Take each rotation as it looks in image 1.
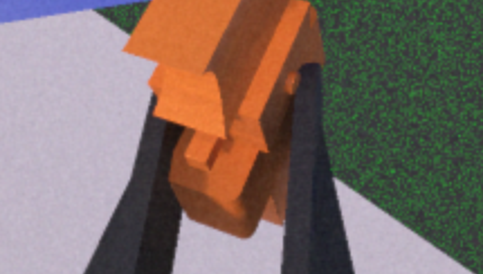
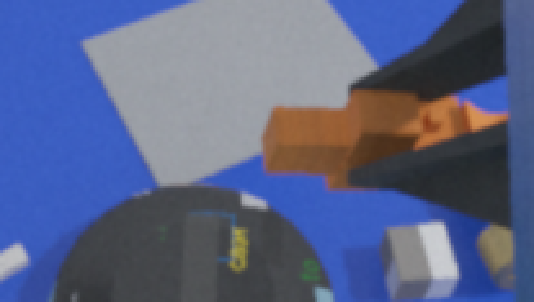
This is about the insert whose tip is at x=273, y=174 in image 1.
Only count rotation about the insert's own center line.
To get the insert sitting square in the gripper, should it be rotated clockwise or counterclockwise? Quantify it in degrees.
Counterclockwise, 19 deg
